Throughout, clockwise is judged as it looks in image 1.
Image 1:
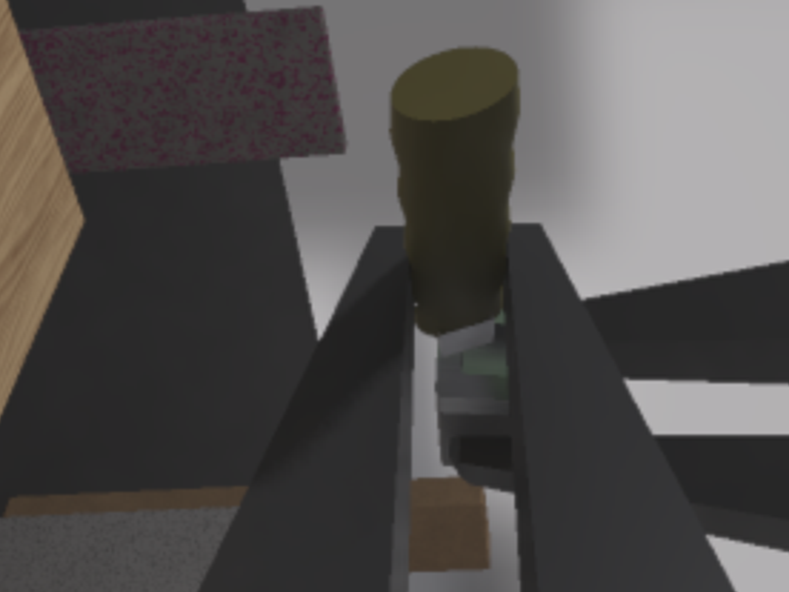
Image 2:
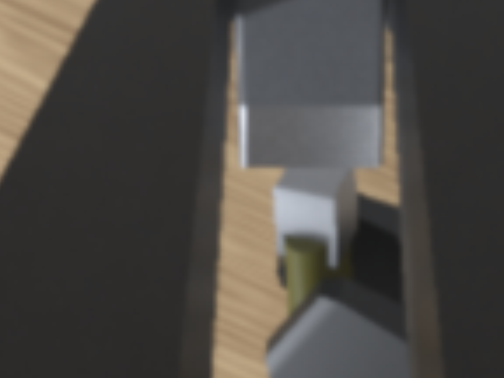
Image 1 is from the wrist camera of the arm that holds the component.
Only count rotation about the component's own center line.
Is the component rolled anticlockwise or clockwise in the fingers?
anticlockwise

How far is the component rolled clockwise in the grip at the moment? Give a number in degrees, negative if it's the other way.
-16.9
